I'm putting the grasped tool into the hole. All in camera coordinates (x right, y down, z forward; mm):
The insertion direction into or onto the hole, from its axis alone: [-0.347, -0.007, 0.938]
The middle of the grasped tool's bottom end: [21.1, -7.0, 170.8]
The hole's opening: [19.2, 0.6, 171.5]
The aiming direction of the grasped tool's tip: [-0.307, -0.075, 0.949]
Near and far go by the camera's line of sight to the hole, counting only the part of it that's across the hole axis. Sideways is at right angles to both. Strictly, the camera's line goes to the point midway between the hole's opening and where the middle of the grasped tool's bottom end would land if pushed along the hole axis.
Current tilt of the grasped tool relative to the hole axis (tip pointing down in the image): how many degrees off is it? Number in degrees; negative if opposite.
-4
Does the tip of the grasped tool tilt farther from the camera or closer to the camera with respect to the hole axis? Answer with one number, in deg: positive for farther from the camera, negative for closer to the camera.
2
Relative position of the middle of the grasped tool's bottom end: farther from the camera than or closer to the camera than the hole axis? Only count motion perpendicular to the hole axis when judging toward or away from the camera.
farther
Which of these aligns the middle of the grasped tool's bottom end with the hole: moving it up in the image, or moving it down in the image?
down
